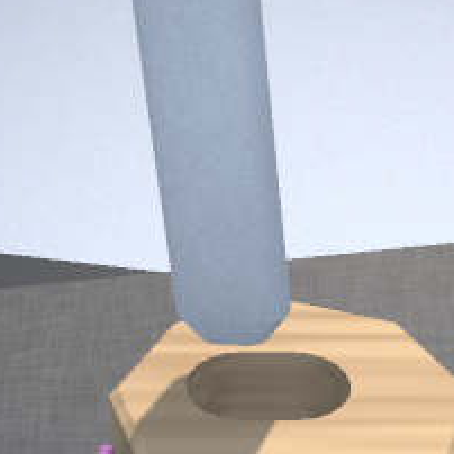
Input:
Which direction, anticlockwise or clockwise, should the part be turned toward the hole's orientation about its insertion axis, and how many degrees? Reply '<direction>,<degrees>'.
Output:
anticlockwise,16.2

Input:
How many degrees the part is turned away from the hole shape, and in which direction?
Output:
16.2° clockwise

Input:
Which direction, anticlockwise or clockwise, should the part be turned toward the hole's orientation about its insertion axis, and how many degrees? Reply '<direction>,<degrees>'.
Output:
anticlockwise,16.2

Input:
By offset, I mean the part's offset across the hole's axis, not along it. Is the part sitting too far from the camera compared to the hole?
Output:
Yes

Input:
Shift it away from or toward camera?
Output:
Toward

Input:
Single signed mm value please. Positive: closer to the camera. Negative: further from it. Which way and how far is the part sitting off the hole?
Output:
-2.6

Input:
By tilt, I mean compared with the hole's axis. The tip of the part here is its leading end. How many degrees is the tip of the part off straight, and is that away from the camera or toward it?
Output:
3.8°, toward the camera

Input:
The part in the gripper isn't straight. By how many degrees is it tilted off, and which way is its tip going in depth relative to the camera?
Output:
3.8°, tip toward the camera

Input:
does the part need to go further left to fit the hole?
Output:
no

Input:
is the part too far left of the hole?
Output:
yes

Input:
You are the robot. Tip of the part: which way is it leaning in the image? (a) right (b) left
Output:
a

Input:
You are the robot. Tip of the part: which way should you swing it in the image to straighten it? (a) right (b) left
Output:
b
